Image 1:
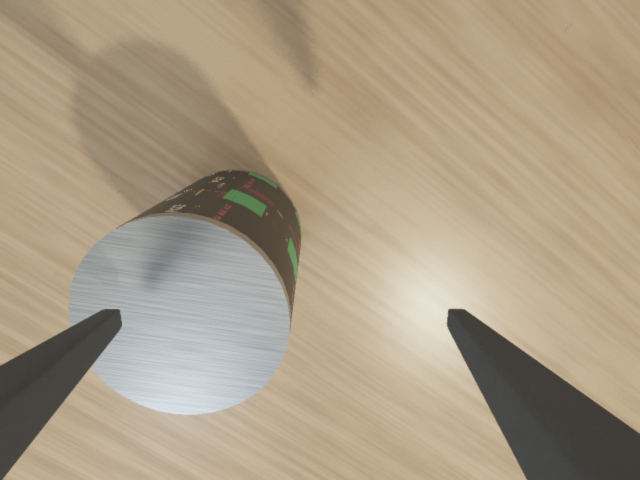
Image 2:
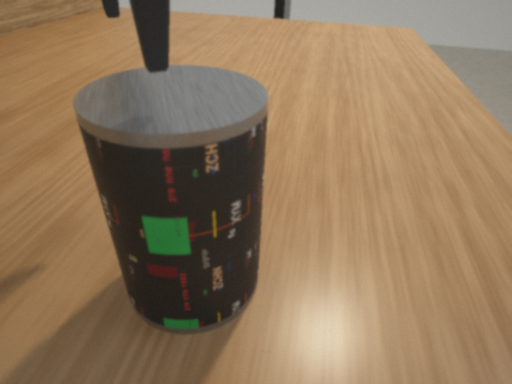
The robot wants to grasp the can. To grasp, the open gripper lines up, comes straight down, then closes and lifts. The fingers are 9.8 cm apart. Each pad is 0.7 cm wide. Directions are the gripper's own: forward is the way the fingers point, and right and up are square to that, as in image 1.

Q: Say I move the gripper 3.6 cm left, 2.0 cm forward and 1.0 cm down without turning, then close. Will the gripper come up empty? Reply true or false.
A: false
